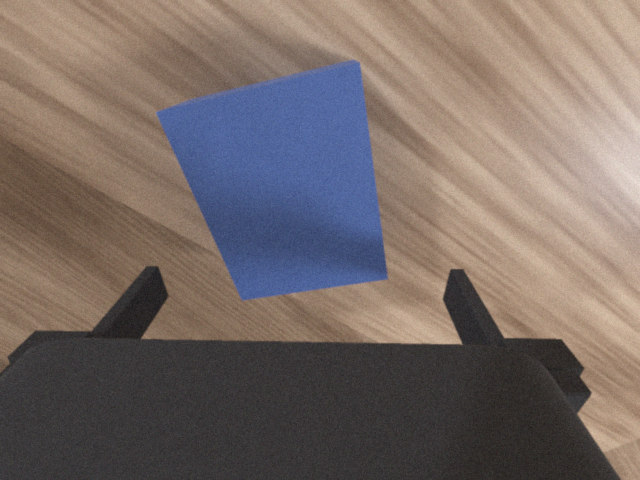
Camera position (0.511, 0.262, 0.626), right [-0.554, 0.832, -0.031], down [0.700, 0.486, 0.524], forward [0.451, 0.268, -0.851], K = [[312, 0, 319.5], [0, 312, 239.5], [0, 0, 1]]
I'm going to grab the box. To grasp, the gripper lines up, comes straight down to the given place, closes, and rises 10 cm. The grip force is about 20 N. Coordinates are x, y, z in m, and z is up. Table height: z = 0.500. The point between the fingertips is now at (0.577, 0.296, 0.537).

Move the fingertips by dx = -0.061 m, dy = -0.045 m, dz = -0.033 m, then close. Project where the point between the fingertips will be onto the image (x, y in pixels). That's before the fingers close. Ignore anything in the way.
(294, 40)

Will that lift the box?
No.

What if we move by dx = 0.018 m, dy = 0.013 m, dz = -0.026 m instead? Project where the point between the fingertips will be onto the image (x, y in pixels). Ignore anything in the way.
(310, 284)

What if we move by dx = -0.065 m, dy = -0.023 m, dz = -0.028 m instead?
(354, 73)

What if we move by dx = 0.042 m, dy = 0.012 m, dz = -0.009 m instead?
(278, 340)

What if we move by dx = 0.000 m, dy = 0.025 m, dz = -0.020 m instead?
(354, 280)

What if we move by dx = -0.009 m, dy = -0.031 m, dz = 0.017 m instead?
(222, 254)

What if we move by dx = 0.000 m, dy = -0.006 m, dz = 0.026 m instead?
(279, 331)
